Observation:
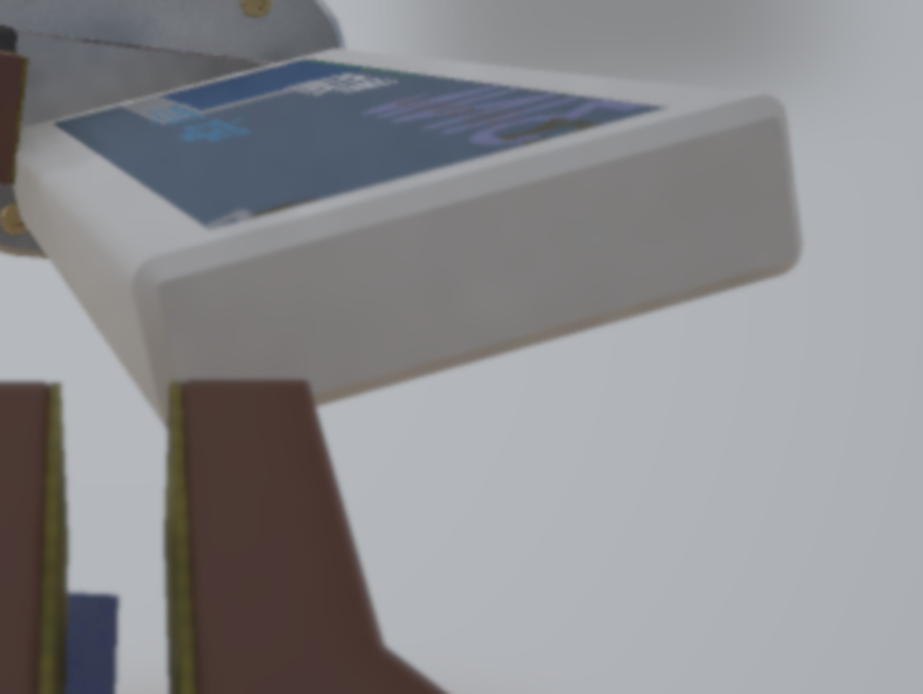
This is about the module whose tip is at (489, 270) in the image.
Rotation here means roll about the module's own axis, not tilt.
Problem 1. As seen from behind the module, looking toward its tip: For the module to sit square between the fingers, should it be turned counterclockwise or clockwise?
counterclockwise
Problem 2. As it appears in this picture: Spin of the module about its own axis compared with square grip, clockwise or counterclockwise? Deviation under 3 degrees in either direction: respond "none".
counterclockwise
